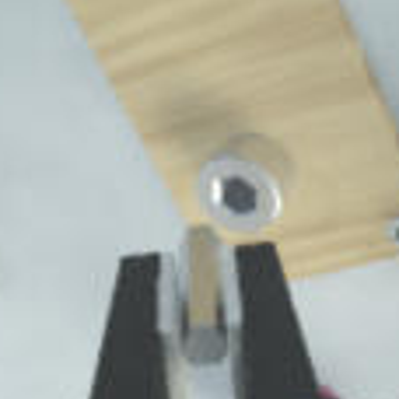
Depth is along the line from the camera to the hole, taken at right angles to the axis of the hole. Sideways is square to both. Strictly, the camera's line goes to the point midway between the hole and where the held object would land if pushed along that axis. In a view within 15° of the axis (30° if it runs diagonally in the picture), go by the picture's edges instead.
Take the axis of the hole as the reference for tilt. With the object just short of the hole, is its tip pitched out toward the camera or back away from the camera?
Back away from the camera
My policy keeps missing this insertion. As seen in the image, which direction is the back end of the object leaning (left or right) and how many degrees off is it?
Right, 14 degrees
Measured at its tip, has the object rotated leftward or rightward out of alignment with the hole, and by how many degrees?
Leftward, 14°
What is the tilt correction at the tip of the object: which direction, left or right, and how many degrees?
Right, 14°
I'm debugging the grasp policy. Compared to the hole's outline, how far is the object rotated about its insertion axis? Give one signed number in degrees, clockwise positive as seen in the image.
21°
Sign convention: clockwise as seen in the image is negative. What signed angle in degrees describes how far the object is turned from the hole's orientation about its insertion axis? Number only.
-21
